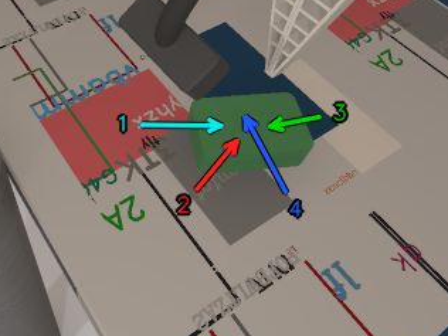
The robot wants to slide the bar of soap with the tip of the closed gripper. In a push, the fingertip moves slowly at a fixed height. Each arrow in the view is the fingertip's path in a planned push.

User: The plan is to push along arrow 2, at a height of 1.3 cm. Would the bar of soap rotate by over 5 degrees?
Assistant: Yes.
